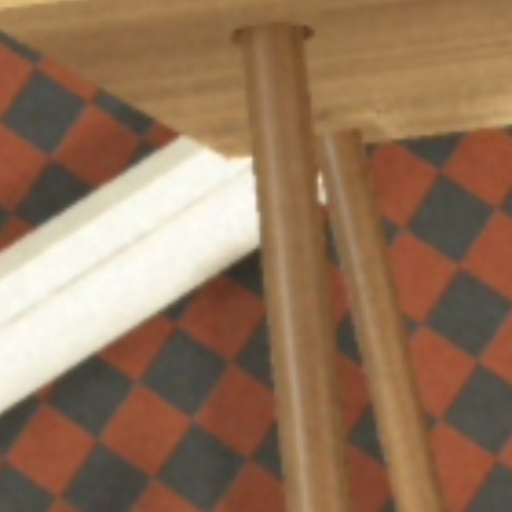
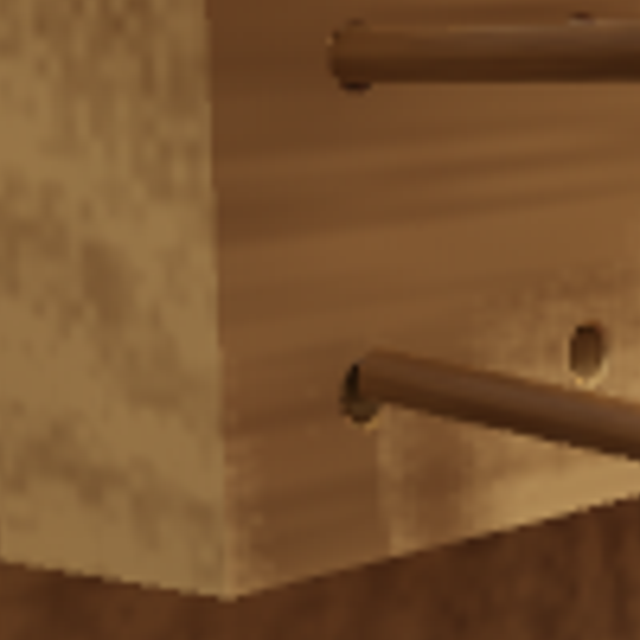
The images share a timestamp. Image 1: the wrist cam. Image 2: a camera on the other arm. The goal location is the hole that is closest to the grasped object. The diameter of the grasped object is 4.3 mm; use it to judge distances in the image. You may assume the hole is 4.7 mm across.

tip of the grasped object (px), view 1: (335, 134)
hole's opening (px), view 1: (349, 114)
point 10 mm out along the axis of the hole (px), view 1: (360, 225)
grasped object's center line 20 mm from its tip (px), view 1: (386, 356)
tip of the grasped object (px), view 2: (375, 374)
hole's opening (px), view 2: (367, 394)
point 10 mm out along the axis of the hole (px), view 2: (459, 403)
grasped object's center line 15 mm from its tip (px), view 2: (529, 407)
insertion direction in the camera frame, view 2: [-0.78, 0.01, 0.62]
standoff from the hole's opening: 2.0 mm
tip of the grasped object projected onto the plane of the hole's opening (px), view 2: (357, 372)
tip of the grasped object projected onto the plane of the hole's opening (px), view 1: (333, 111)
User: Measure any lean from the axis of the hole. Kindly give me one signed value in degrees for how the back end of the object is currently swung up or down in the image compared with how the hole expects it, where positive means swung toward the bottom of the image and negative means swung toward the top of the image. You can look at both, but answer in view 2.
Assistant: +6°
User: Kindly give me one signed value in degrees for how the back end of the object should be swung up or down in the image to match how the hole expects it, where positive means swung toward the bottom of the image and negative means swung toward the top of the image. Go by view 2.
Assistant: -6°
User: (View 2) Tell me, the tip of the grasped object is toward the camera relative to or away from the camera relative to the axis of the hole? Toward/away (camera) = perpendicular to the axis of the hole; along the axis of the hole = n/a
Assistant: toward
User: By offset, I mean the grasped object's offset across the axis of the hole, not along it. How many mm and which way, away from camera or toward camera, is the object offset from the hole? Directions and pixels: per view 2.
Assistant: 1.3 mm toward the camera.
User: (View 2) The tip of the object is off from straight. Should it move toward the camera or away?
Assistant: away
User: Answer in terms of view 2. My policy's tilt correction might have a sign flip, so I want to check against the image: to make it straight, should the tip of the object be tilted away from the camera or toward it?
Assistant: The tip should be tilted away from the camera.
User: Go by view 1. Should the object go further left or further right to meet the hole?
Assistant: right
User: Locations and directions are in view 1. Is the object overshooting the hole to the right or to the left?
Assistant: left
